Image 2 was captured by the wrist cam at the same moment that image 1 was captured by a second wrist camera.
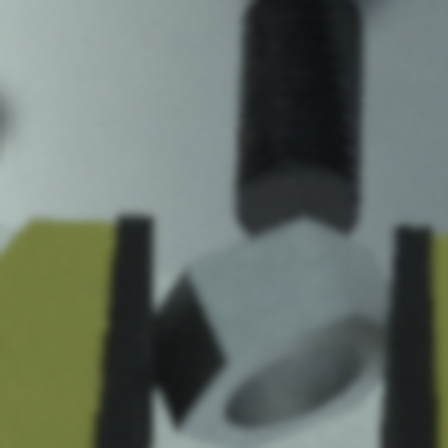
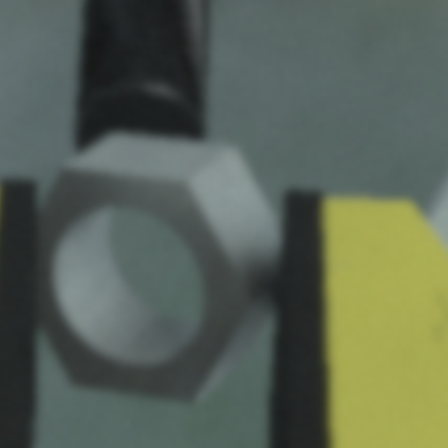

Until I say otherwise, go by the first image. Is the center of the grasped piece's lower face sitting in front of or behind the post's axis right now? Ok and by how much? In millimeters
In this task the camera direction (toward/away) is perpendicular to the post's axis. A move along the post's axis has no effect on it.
1.5 mm in front
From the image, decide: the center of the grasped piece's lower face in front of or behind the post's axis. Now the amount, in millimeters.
1.5 mm in front
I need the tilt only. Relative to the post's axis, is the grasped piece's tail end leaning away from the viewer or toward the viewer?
Away
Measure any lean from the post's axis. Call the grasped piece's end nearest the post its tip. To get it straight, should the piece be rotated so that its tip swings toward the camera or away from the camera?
Away from the camera
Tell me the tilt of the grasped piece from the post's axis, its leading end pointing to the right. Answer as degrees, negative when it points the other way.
-24
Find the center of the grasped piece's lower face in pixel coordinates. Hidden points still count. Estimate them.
(251, 288)
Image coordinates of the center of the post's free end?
(297, 213)
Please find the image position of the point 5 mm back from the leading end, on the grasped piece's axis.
(295, 384)
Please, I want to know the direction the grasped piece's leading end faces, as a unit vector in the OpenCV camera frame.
[-0.39, -0.82, 0.41]
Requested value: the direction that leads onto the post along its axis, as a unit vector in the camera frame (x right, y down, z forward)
[0.01, -0.77, 0.64]
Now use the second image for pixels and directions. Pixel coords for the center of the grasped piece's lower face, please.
(180, 246)
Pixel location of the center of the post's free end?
(139, 142)
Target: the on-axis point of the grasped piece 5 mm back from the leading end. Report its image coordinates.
(129, 285)
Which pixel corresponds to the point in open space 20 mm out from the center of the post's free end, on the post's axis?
(126, 420)
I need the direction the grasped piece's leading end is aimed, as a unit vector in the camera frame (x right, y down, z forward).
[0.39, -0.33, 0.86]
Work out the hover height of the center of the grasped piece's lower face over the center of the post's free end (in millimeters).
5.8
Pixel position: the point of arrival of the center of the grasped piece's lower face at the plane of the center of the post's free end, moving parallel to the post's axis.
(182, 172)
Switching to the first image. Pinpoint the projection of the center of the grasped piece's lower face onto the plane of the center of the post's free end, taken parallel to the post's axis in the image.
(255, 190)
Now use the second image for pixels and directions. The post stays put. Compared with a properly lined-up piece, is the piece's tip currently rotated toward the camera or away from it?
The tip is rotated 13° away from the camera.
